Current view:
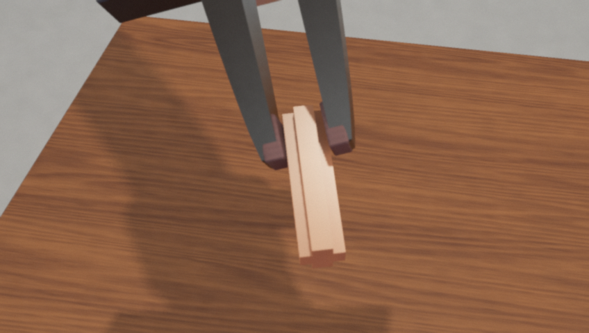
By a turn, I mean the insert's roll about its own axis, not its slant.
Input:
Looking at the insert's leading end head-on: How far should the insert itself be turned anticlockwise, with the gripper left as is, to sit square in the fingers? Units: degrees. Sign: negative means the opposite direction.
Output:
10

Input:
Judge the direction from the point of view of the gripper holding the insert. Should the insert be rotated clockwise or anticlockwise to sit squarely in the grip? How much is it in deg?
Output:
Clockwise, 10 degrees
